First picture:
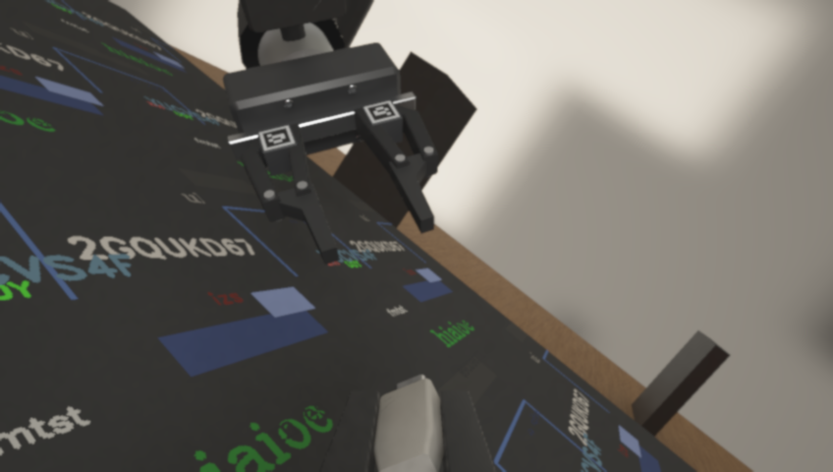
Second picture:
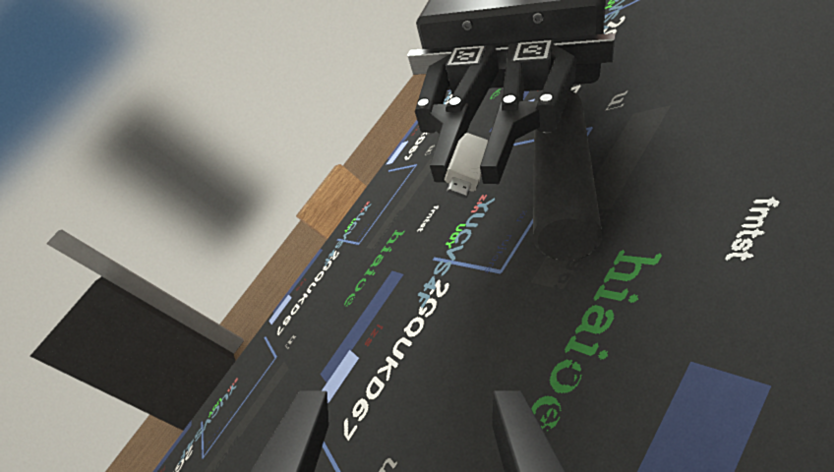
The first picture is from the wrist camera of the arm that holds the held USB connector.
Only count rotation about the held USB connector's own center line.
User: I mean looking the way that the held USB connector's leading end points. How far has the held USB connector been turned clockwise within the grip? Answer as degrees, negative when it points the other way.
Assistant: -24
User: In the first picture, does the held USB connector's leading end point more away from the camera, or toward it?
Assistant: away
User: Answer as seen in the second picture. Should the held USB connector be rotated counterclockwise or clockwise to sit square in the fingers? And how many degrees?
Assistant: 24° counterclockwise
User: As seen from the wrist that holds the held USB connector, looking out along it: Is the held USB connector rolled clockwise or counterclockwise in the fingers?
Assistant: counterclockwise
